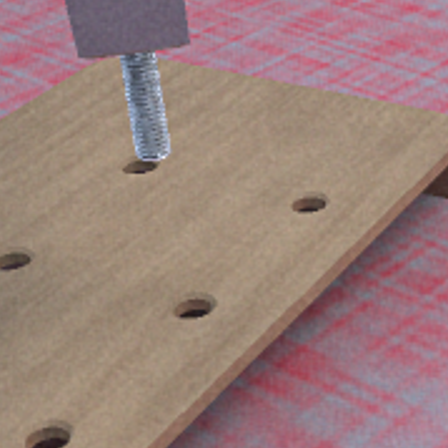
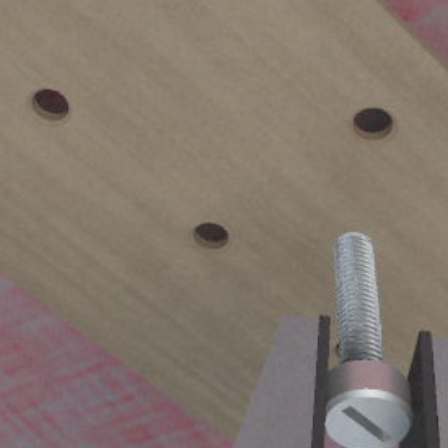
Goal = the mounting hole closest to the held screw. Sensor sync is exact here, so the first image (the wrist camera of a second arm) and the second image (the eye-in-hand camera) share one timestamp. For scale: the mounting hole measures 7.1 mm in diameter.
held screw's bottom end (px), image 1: (153, 153)
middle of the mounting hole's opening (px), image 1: (192, 305)
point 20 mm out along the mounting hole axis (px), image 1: (175, 208)
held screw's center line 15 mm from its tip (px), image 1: (140, 72)
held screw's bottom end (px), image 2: (352, 245)
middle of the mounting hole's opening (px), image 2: (372, 127)
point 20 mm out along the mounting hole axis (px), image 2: (375, 199)
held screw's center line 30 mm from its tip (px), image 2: (366, 410)
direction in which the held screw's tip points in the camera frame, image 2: [0.08, -0.52, 0.85]
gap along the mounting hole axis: 29 mm
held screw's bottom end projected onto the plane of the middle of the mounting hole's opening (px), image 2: (352, 133)
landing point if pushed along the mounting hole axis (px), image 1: (180, 297)

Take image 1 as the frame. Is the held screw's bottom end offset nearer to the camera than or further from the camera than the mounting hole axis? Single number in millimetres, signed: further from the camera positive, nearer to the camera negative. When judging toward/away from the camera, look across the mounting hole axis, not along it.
3

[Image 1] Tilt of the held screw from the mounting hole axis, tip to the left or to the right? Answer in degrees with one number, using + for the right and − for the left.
-1

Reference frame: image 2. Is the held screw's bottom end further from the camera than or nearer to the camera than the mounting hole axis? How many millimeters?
further, 1 mm
